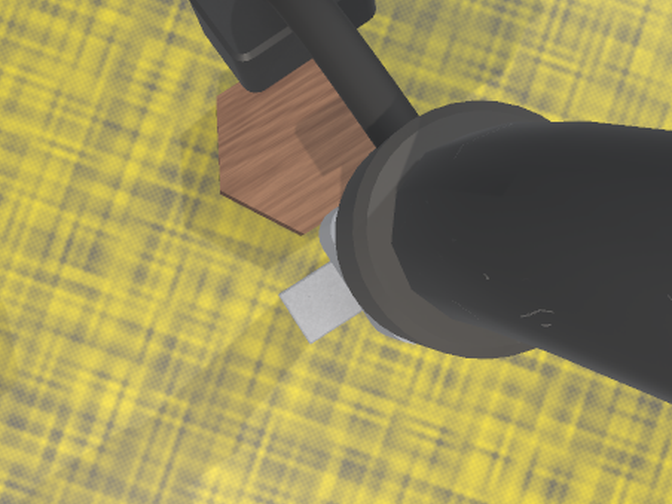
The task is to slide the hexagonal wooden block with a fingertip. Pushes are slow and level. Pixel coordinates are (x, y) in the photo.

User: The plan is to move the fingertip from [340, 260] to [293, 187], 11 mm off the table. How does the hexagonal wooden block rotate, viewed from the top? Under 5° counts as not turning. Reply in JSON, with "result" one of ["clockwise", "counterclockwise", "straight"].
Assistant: {"result": "clockwise"}
